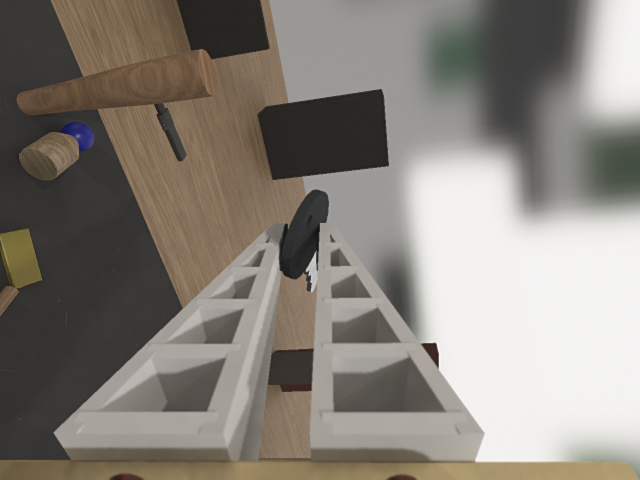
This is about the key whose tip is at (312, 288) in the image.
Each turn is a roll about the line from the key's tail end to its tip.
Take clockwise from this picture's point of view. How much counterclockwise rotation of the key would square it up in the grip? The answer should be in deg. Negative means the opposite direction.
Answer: 24

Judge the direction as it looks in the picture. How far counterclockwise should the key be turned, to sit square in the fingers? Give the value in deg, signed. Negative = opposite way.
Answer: 24

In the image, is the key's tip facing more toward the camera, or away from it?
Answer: Away

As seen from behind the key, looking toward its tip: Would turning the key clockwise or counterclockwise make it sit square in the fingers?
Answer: Counterclockwise
